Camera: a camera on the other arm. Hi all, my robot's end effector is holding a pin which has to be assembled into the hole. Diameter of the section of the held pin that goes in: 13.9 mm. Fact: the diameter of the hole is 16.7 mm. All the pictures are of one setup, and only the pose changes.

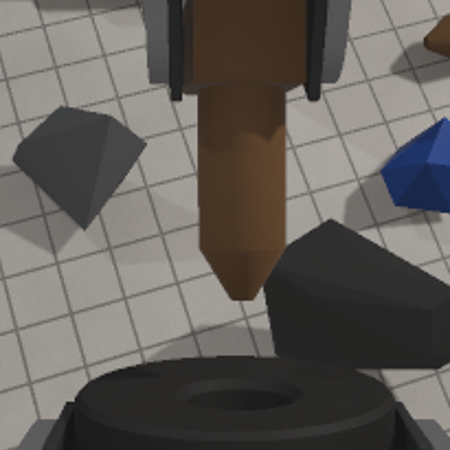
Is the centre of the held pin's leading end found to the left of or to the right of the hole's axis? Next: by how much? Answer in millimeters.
1 mm right
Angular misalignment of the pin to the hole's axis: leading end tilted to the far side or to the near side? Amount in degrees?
0°

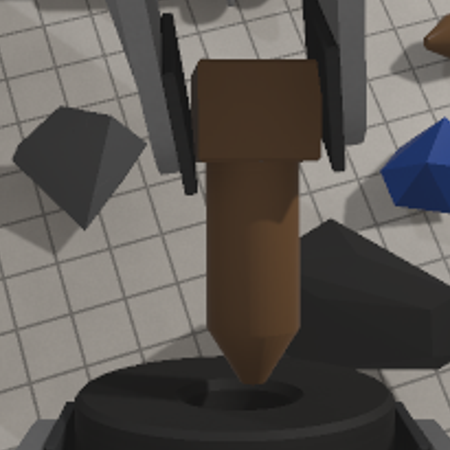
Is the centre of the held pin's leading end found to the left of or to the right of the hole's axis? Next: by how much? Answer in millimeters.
2 mm right
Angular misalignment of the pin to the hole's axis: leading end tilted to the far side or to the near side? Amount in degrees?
2° to the far side

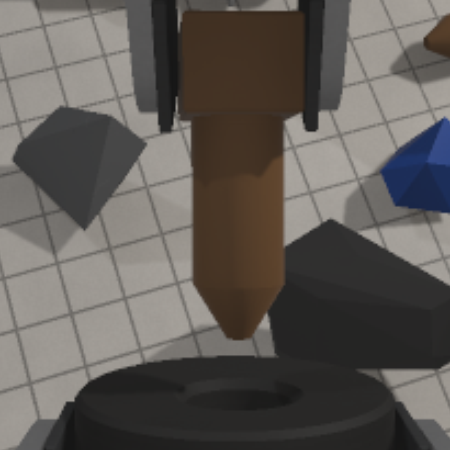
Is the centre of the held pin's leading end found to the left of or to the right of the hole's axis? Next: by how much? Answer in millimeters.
0 mm
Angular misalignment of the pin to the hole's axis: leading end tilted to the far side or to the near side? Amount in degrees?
0°

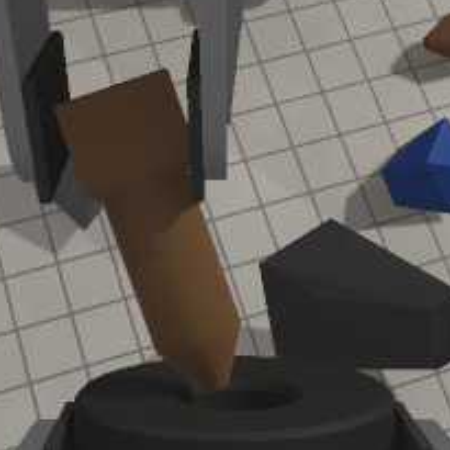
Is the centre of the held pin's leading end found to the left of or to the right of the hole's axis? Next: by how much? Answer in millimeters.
3 mm left
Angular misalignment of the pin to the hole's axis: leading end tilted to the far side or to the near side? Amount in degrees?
2° to the near side

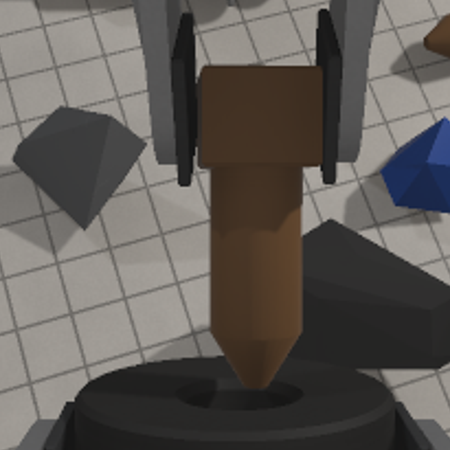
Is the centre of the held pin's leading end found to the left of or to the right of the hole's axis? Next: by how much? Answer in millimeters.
3 mm right
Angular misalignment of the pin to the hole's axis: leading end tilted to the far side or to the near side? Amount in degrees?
0°

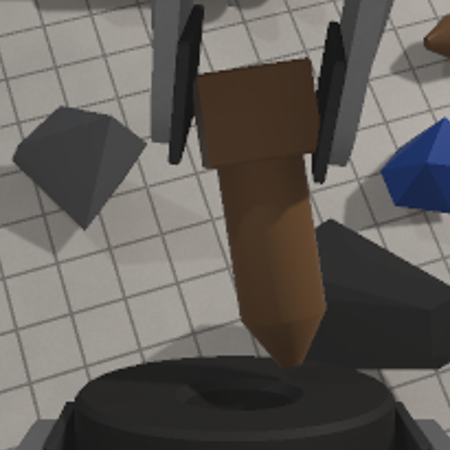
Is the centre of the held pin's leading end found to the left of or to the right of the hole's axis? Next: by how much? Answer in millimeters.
8 mm right
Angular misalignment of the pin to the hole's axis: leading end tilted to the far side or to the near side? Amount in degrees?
3° to the far side

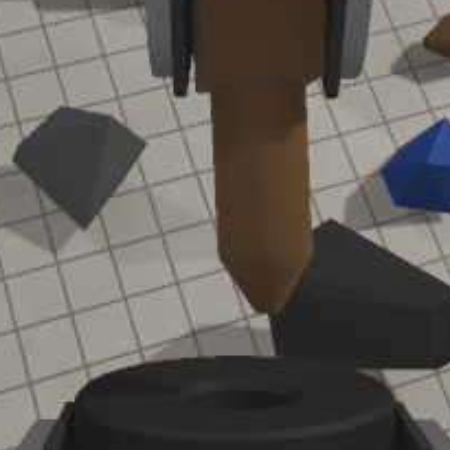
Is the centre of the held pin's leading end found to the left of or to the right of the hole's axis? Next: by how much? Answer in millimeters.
4 mm right

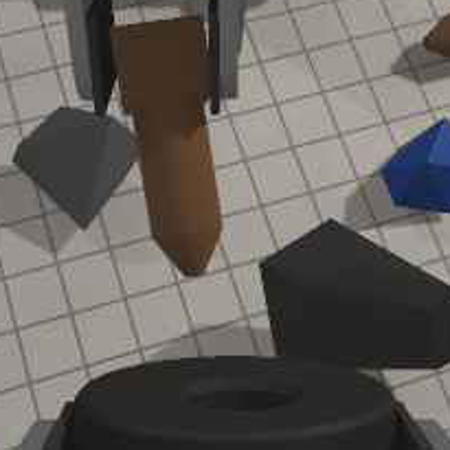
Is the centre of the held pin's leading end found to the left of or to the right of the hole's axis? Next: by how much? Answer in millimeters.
7 mm left
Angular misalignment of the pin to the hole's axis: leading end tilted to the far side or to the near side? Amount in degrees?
2° to the near side
